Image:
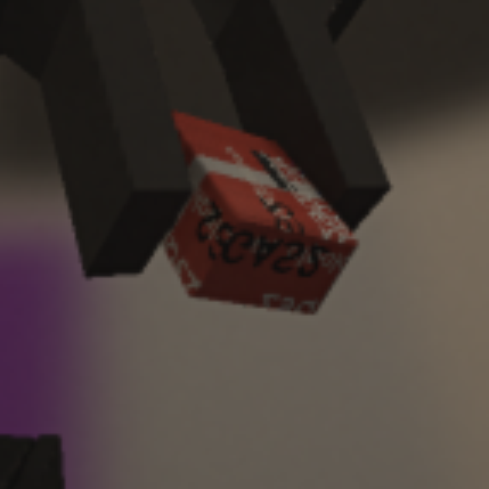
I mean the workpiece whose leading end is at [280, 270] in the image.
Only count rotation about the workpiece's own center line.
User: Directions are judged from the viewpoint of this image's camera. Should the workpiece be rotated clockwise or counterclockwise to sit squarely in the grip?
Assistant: Counterclockwise

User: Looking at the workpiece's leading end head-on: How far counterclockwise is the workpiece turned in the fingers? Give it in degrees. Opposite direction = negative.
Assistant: -15
